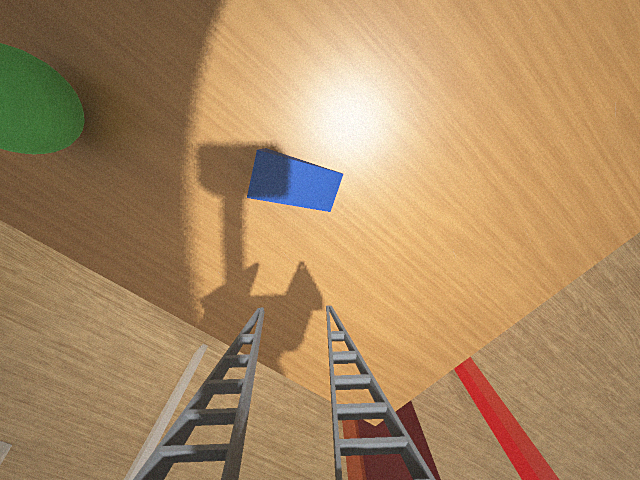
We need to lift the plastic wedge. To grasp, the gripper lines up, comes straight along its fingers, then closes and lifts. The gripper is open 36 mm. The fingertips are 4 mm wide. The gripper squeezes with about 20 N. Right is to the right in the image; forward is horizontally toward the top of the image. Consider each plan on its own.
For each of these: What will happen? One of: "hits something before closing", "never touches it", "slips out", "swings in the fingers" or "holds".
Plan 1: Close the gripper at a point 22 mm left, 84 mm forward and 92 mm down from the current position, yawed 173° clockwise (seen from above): slips out
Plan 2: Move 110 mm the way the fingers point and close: hits something before closing
